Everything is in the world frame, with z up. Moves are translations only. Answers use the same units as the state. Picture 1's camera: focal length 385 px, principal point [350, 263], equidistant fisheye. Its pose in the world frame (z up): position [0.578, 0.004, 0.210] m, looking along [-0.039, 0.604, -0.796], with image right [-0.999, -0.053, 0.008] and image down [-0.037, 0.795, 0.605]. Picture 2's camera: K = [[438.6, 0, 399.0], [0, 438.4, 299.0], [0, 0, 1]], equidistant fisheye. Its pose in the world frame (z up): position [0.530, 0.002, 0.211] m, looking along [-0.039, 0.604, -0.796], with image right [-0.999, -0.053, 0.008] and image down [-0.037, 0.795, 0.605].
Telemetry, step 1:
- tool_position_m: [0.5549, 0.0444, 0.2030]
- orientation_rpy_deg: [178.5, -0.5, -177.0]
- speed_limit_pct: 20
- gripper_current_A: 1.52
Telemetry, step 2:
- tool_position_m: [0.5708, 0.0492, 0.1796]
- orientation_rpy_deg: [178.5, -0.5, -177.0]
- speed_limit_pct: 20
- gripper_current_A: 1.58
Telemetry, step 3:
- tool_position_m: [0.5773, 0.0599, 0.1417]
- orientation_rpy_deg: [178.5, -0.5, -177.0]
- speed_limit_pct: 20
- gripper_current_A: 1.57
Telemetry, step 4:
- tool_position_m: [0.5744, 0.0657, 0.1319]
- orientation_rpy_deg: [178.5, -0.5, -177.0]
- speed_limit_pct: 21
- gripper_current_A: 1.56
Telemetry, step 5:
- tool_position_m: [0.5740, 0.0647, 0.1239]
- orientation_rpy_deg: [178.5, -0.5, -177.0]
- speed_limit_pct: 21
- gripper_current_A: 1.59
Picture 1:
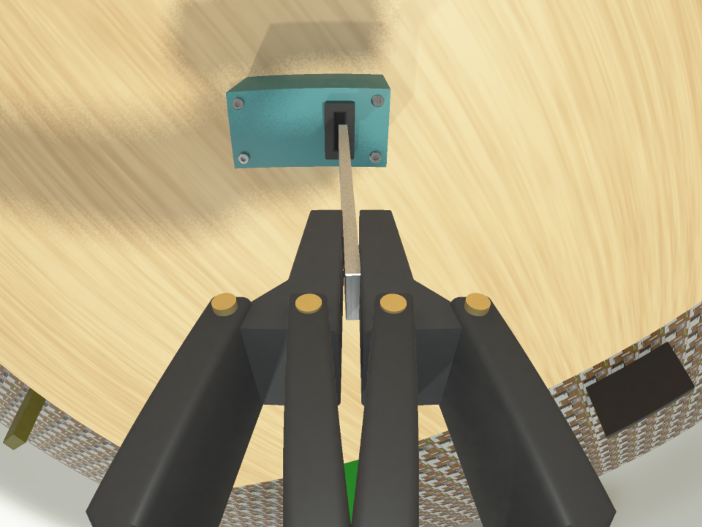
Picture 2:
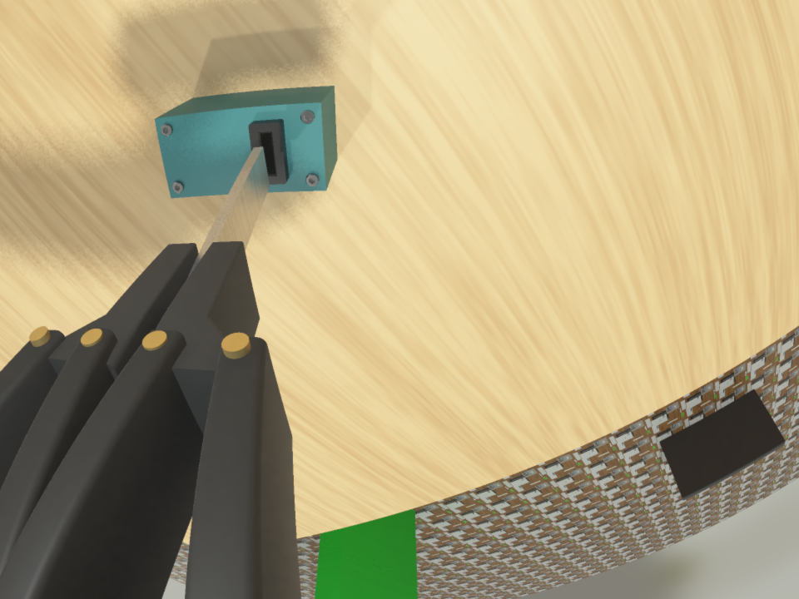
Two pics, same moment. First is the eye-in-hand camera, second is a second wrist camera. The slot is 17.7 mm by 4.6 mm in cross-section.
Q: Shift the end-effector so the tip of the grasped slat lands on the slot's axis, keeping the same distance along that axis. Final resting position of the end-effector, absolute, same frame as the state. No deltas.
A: [0.5757, 0.0645, 0.1239]
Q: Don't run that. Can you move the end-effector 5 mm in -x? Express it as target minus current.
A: [-0.0050, 0.0000, 0.0000]
